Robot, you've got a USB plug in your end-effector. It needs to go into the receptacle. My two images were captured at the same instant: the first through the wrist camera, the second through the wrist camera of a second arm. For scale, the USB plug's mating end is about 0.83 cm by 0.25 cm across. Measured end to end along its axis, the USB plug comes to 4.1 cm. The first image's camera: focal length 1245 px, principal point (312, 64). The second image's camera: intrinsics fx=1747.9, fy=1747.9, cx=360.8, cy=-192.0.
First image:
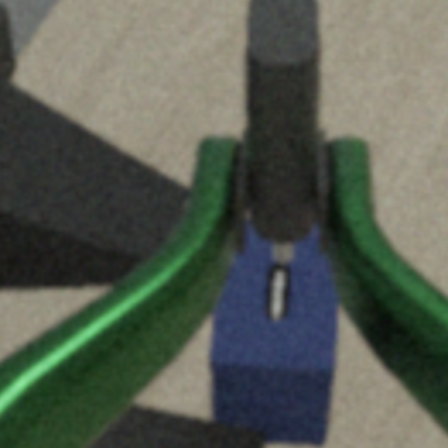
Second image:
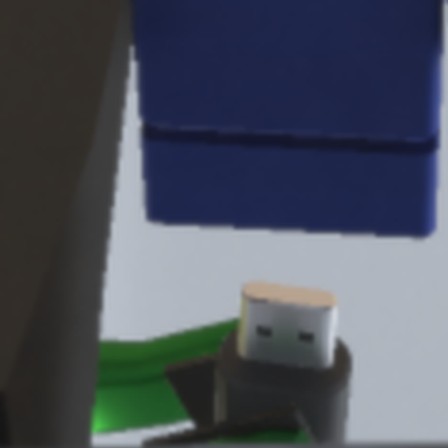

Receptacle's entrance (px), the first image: (278, 290)
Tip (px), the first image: (283, 234)
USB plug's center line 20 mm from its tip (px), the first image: (283, 142)
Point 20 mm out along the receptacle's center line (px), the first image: (282, 203)
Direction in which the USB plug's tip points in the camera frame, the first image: [-0.02, 0.62, 0.78]
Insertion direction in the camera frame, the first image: [-0.05, 0.67, 0.74]
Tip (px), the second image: (289, 294)
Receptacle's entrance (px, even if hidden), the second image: (298, 160)
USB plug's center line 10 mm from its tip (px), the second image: (283, 381)
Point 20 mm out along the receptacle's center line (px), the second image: (300, 344)
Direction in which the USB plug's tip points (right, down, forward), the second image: [0.07, -0.89, -0.45]
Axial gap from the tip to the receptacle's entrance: 14.7 mm
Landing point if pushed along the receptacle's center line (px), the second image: (287, 157)
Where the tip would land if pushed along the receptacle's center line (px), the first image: (280, 297)

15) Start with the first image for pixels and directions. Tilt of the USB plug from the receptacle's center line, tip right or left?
Right

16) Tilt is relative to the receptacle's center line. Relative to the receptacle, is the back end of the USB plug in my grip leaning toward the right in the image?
No

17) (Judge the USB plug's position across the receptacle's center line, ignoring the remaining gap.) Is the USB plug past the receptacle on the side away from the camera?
No

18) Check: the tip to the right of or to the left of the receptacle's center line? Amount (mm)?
0.4 mm right

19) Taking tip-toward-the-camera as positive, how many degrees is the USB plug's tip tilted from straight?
-3 degrees

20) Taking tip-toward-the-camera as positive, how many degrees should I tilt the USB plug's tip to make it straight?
3 degrees

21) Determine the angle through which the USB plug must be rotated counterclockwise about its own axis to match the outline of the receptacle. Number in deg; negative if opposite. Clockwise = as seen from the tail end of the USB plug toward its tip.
-3

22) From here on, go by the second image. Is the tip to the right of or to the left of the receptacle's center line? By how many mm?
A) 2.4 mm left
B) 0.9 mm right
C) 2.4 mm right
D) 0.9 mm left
D

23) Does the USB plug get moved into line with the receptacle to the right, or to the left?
right

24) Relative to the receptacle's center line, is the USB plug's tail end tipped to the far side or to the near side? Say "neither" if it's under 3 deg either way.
neither
